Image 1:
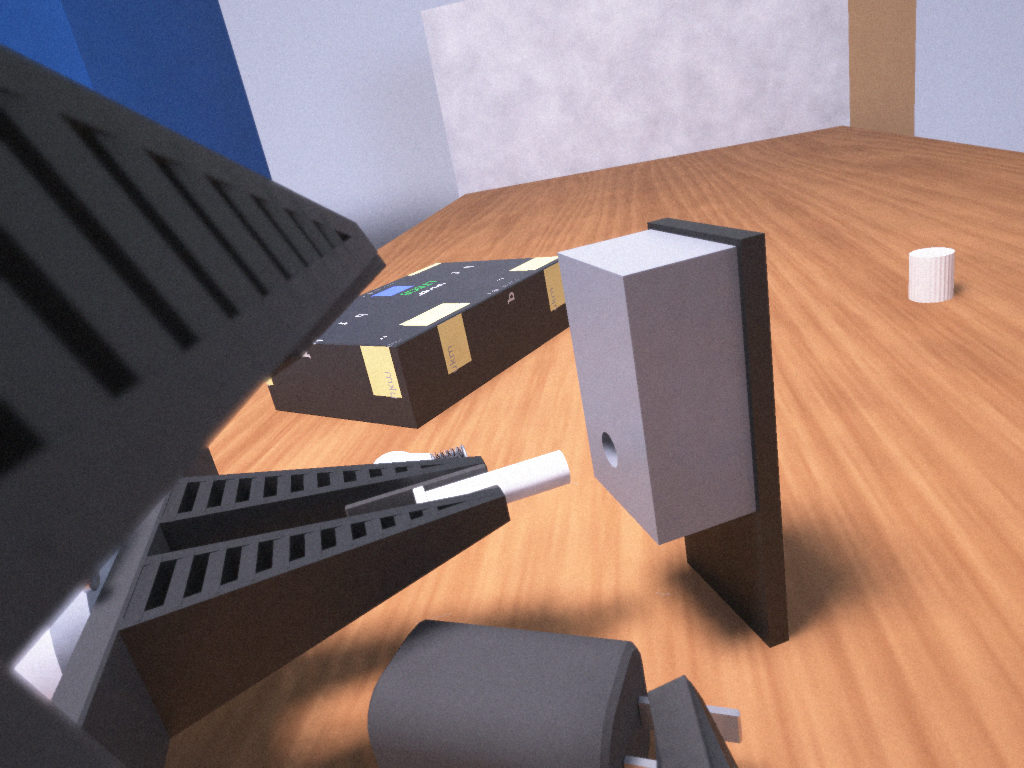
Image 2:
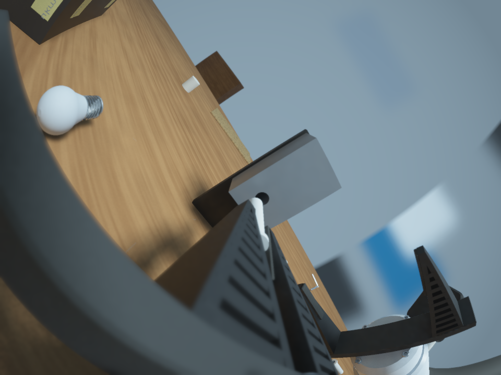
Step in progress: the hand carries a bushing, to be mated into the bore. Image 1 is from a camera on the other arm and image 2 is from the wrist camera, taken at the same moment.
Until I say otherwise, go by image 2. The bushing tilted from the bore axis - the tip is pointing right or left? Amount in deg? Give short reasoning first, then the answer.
Tip at (254, 204)
10 mm back along its center line: (254, 214)
If it were straight, that would be at (254, 214)
The difference has a component of 0.0 px right
At about 2.19 px/mm, that's 0.0 / 2.19 = 0.0 mm
Its back end leans asin(0.0 / 10) = 0° that way
Final answer: 0 degrees

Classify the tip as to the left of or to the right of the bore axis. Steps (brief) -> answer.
Tip at (254, 204), bore at (262, 198)
Gap along the axis ≈ 9.9 mm
Pushed straight in, it lands at (254, 196)
Its miss has a component of 7.0 px left
Scale that way ≈ 1.83 px/mm
Offset = 7.0 / 1.83 = 3.8 mm
Final answer: Left

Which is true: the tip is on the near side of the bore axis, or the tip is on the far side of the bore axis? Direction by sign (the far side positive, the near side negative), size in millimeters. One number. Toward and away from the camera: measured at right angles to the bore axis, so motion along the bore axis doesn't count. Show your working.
Image 2: tip at (254, 204), bore at (262, 198)
Image 1: tip at (563, 467), bore at (609, 449)
Let g be the gap along the axis, d the offset away from image 2's camera, and s the offset to the right in image 2
s ≈ -3.8 mm
In image 2 it looks 2.7 mm out along the axis: 0.42 g + 0.91 d + 0.04 s = 2.7
In image 1 it looks 10.7 mm out along the axis: 0.95 g - 0.15 d - 0.26 s = 10.7
Solving: g = 10.0 mm, d = -1.5 mm
Final answer: -1.5

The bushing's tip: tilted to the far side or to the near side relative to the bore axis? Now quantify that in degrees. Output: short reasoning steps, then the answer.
If it were straight, the bushing would be seen about 26° from end-on
It's seen about 27° from end-on
Its back end leans 27 - 26 = 1° to the far side, so its tip points to the near side
Final answer: 1 degree to the near side
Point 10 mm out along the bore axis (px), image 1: (566, 463)
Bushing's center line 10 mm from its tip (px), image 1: (521, 480)
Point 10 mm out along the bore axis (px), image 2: (262, 207)
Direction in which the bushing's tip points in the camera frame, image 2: [0.02, -0.36, 0.93]
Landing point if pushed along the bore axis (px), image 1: (605, 454)

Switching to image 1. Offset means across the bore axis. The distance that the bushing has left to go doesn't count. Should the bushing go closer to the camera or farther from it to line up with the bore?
Closer

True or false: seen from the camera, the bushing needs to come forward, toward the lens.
True
